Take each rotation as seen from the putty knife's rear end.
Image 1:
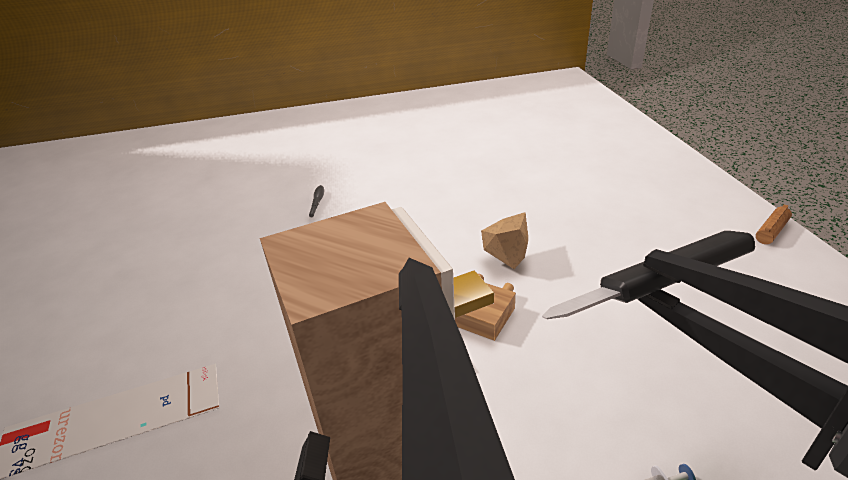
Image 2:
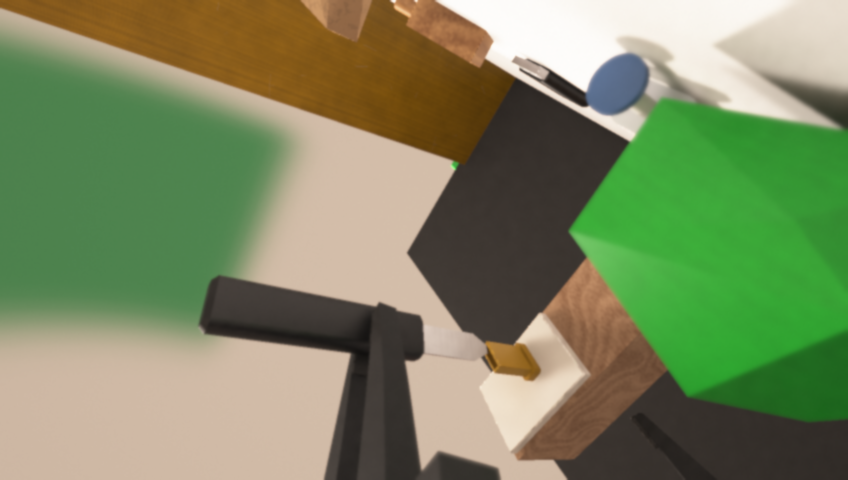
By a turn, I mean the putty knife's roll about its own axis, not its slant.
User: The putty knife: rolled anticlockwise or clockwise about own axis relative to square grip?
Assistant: clockwise
